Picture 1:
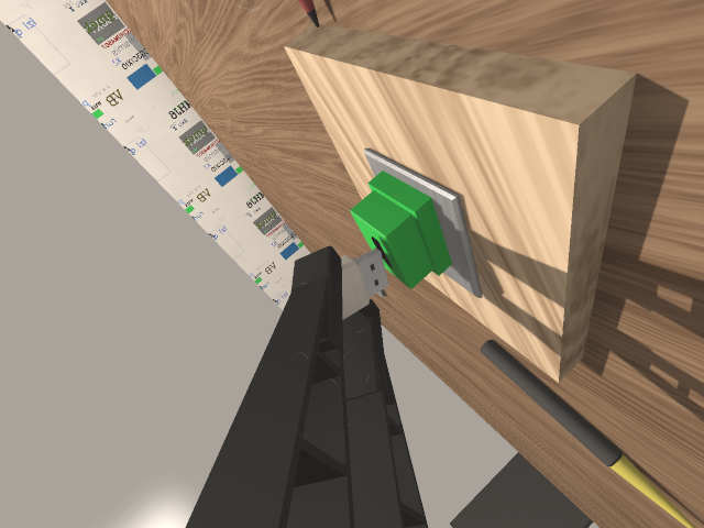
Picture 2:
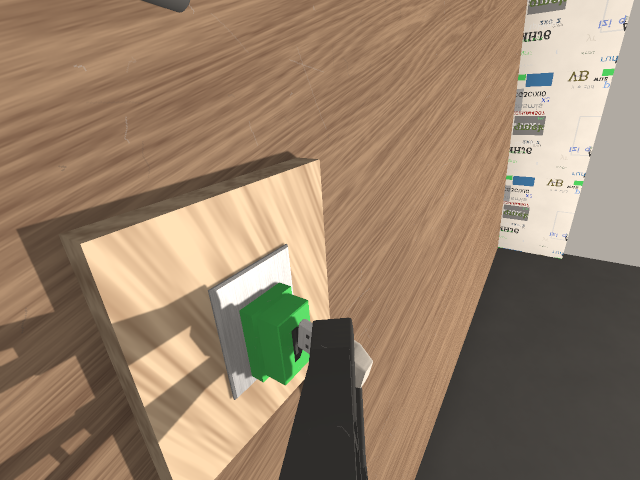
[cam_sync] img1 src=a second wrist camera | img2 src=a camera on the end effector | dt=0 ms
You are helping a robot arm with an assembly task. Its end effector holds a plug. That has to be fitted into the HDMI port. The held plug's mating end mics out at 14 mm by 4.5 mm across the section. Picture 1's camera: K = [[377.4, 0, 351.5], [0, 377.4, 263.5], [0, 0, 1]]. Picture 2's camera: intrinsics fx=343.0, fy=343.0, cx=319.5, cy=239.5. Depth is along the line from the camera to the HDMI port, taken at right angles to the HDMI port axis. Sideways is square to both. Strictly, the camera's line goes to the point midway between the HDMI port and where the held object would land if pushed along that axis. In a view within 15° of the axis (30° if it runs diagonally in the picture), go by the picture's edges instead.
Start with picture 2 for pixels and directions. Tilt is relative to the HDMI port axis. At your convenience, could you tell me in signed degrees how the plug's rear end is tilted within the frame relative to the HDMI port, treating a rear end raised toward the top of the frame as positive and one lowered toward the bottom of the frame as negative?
-10°
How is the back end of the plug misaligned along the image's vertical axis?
Tilted down
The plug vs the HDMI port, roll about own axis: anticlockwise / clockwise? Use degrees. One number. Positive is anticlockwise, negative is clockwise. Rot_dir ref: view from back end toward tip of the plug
9
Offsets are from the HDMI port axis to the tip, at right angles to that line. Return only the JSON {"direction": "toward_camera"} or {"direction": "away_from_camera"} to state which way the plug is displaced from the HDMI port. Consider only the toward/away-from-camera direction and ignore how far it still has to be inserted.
{"direction": "toward_camera"}
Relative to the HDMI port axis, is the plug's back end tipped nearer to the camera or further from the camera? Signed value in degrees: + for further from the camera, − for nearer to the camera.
13
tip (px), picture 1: [381, 266]
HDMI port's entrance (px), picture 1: [381, 251]
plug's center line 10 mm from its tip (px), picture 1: [355, 280]
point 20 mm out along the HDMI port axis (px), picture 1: [333, 294]
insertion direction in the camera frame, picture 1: [0.75, -0.65, 0.13]
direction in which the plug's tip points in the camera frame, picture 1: [0.83, -0.46, 0.32]
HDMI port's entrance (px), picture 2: [297, 343]
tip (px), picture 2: [301, 331]
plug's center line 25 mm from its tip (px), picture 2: [360, 371]
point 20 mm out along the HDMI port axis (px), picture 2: [343, 363]
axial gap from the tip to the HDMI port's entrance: 2 mm
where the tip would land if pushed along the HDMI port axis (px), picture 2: [297, 329]
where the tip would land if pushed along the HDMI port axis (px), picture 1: [386, 261]
